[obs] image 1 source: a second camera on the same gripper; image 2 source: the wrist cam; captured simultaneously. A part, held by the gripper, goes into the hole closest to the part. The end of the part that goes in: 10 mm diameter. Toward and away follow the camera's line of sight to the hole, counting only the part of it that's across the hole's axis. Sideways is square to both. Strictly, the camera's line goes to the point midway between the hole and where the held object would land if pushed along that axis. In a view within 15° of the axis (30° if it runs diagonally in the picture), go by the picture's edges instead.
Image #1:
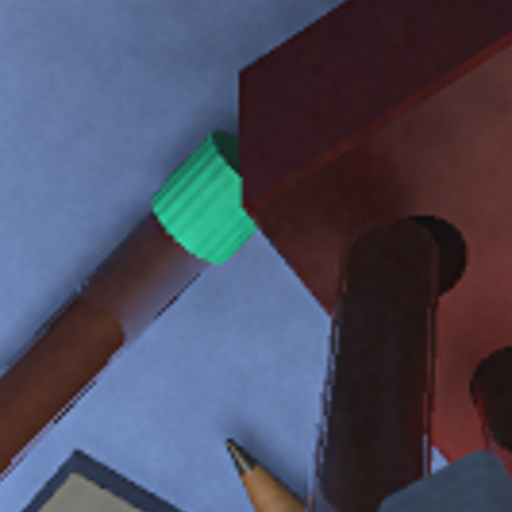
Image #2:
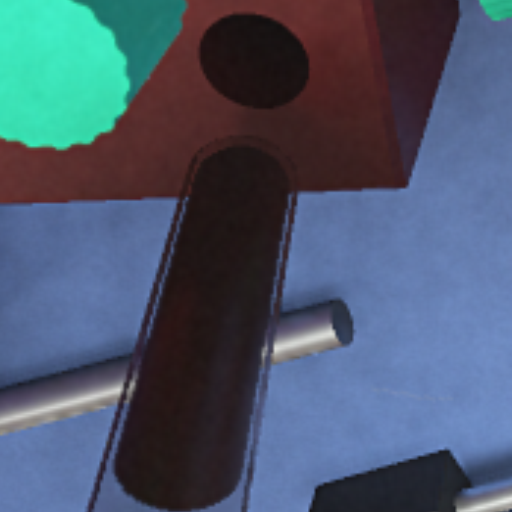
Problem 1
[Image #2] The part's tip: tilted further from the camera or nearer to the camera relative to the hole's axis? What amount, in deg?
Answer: 5° further
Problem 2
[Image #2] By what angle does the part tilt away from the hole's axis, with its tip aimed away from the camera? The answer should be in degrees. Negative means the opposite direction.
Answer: 5
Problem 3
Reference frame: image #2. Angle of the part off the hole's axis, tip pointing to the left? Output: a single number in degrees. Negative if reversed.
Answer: 7
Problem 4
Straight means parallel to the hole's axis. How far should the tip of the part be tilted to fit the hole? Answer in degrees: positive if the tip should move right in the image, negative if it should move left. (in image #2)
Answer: +7°
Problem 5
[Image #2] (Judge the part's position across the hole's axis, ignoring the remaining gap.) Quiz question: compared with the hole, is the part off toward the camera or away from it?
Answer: Away from it
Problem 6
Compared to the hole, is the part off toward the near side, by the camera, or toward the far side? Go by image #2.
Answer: Toward the far side, 5.6 mm.
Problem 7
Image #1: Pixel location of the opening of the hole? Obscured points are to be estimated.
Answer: [419, 258]
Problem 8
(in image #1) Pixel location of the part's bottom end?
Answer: [390, 252]
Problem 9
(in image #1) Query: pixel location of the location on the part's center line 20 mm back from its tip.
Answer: [381, 367]
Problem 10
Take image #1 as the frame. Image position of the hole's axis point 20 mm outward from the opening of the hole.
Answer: [440, 352]
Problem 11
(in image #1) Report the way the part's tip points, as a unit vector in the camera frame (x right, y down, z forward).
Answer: [0.01, -0.53, 0.85]
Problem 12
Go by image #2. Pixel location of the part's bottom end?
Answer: [244, 176]
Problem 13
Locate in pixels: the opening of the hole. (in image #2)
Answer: [254, 62]
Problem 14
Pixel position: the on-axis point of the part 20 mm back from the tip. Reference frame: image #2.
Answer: [213, 314]
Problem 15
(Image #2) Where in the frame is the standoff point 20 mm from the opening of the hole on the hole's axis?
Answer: [188, 178]
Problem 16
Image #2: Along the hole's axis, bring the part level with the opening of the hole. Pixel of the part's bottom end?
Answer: [271, 123]
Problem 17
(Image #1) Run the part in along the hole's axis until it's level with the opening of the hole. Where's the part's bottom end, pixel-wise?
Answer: [383, 212]
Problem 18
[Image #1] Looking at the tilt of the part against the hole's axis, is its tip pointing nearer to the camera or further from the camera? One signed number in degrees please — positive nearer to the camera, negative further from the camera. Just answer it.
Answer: 3
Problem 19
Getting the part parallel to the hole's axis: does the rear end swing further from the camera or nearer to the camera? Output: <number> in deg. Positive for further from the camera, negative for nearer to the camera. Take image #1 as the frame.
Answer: -3
